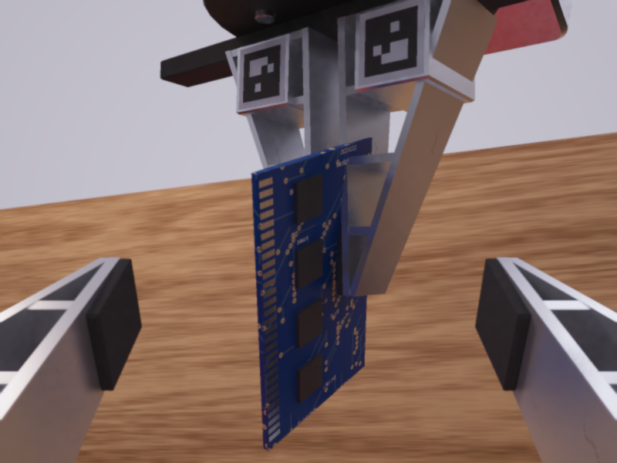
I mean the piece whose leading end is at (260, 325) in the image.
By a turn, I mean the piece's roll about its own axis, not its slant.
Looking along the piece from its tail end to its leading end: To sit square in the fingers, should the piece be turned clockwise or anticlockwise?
clockwise

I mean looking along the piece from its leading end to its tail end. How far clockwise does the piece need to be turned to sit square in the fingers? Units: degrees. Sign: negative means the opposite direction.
-13

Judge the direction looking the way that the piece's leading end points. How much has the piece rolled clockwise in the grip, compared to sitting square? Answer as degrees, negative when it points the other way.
-13

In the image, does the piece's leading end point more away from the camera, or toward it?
toward
